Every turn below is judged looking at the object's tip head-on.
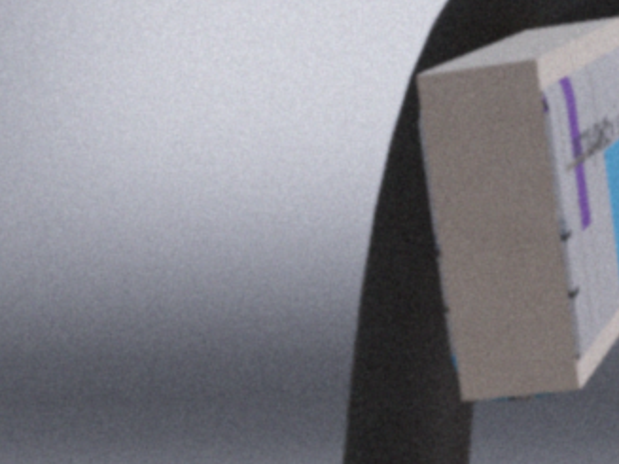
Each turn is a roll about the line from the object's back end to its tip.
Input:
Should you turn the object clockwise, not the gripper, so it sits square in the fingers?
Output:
Yes
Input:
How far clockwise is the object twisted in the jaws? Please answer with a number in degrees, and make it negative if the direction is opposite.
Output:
-4.0
